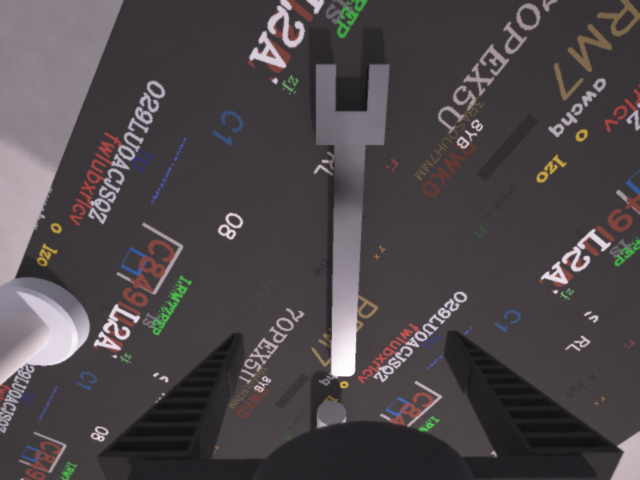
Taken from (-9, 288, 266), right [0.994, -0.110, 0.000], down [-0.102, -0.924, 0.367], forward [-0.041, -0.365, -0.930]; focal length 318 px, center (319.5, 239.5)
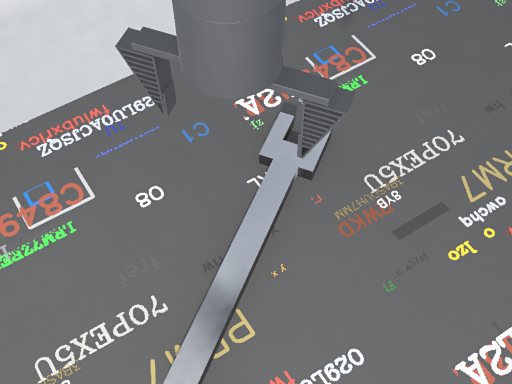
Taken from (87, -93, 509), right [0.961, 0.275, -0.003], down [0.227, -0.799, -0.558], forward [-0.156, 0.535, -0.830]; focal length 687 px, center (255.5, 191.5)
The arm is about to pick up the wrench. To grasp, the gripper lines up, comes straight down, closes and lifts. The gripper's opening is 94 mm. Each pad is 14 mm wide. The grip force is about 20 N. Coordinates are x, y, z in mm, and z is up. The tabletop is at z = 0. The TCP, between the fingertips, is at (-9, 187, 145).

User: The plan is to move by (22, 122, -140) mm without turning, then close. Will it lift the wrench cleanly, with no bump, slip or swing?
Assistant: No.
